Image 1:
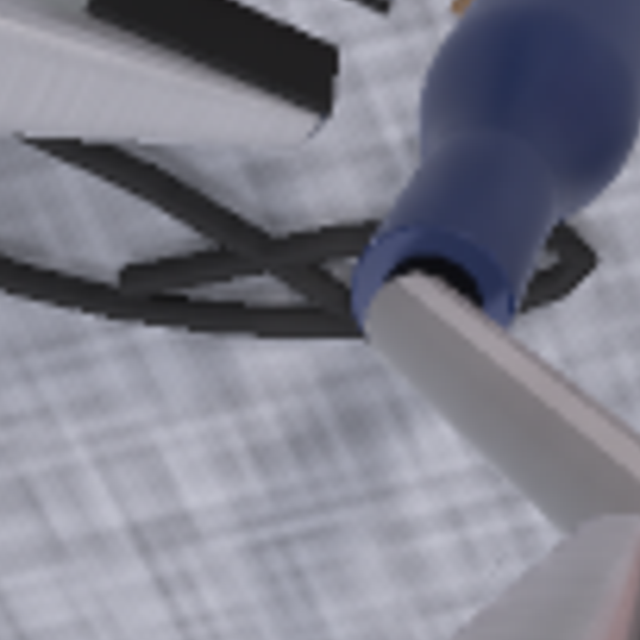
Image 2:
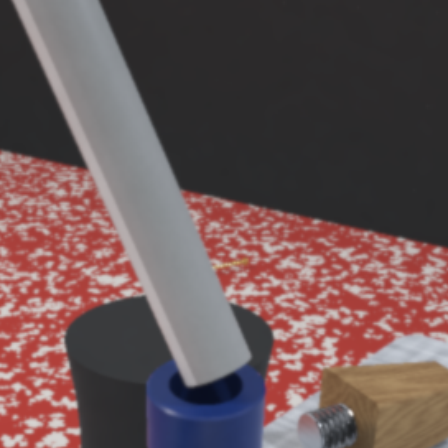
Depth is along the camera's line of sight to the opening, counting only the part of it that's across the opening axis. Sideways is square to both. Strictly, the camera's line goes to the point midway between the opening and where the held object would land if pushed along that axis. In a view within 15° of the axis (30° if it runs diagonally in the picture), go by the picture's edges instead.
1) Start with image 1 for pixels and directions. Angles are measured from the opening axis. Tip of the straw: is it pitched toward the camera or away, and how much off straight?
Away, 23°

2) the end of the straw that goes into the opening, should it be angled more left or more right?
right

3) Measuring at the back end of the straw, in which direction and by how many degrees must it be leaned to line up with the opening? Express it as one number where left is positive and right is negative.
+21°

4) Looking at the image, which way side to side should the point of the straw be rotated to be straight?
Right

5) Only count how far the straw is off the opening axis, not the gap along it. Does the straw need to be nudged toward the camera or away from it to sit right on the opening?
Toward it
